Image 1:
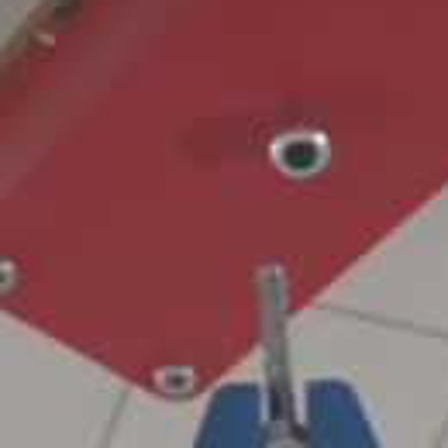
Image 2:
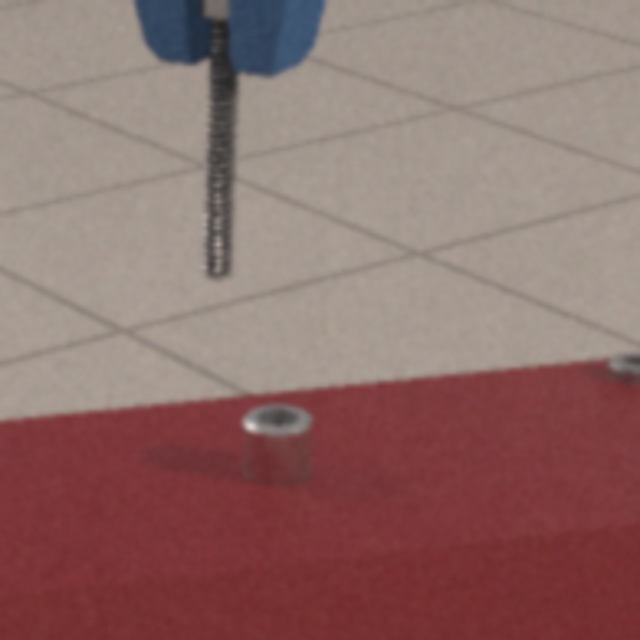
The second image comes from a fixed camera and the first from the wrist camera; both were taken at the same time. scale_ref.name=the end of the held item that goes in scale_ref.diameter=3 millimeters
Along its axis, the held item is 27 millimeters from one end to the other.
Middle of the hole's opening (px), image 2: (277, 417)
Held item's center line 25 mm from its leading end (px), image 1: (283, 435)
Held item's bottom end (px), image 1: (270, 274)
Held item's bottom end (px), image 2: (217, 275)
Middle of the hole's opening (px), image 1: (300, 155)
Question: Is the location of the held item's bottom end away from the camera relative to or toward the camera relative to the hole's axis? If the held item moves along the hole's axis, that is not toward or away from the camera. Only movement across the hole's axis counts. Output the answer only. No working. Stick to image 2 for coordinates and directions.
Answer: Toward
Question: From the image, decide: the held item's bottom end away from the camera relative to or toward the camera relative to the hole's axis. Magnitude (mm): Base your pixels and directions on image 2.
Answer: Toward, 1.8 mm
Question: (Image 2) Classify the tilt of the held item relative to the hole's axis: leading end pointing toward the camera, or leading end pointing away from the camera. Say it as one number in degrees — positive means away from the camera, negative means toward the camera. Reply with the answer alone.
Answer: 0
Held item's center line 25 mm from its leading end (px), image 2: (226, 9)
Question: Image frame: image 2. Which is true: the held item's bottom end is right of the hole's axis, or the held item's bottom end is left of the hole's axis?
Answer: Left
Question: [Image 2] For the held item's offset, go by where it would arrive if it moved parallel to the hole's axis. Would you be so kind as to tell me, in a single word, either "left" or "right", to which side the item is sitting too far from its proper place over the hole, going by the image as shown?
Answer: left
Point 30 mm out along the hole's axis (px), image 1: (312, 333)
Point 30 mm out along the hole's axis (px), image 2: (282, 115)
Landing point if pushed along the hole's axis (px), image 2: (216, 424)
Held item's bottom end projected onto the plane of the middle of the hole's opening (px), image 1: (266, 189)
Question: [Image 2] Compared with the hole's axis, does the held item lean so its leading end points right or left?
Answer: Left
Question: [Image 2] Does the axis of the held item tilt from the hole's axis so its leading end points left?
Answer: Yes
